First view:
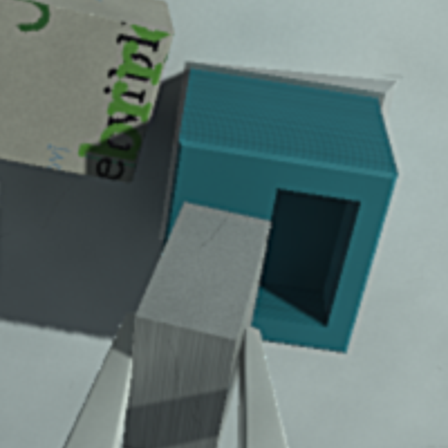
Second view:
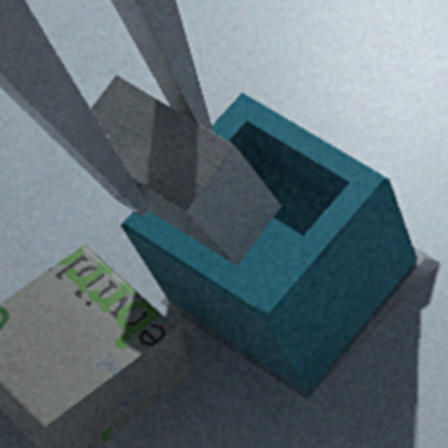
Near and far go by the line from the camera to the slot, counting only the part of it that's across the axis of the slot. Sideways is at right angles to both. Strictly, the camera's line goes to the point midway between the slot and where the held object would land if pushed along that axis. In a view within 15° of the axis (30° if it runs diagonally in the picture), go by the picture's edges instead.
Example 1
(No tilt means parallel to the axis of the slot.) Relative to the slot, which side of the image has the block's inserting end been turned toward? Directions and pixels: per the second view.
Right
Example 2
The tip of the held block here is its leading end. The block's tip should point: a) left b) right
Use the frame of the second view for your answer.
a
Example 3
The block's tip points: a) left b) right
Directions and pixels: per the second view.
b
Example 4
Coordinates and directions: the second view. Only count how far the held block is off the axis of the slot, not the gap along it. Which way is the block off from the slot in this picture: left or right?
left
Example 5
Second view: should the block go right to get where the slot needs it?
yes
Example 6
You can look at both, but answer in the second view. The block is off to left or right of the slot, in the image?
Left
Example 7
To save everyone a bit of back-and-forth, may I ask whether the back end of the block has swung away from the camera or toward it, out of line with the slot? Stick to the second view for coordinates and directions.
Toward
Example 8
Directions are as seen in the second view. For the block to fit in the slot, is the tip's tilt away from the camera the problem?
Yes
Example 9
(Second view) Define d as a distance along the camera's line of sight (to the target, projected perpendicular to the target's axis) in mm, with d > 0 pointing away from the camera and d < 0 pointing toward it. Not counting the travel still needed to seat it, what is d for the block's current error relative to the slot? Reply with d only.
-7.6
